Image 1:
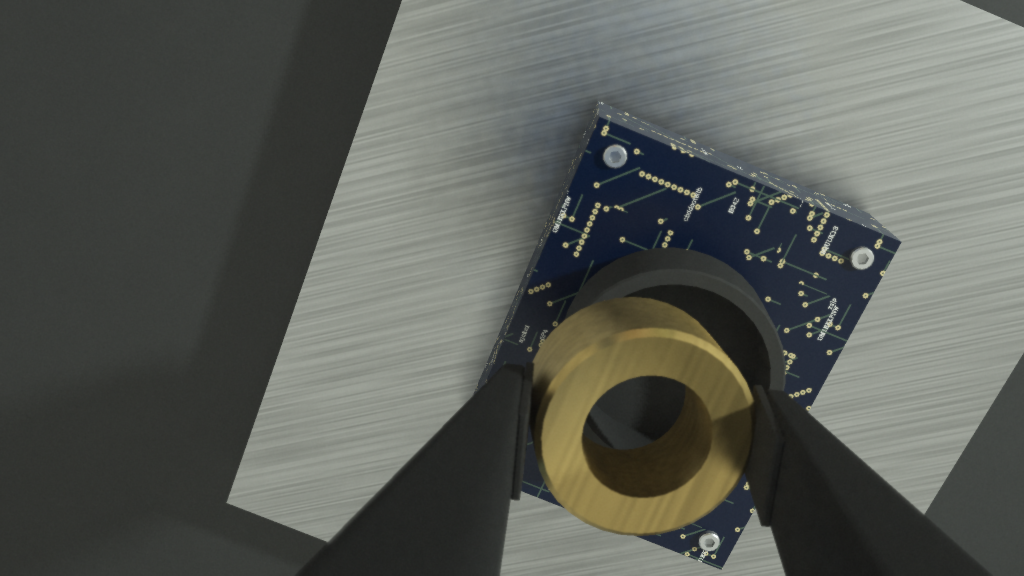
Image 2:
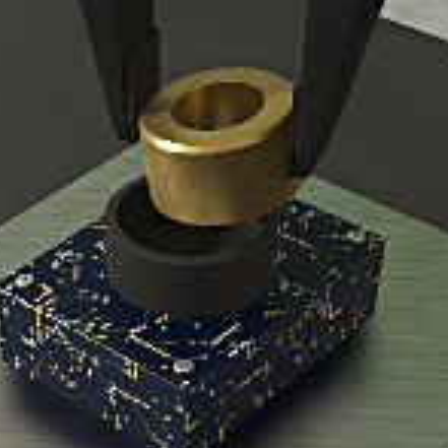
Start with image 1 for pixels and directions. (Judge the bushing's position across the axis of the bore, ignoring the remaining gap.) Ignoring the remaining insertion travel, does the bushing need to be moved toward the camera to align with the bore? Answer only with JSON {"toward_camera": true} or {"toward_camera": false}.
{"toward_camera": false}
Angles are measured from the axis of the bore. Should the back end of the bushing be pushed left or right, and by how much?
Left, 8.3°
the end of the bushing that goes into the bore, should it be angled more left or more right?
right
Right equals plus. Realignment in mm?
8 mm
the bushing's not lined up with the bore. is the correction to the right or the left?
to the right
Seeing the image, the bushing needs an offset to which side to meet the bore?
The right
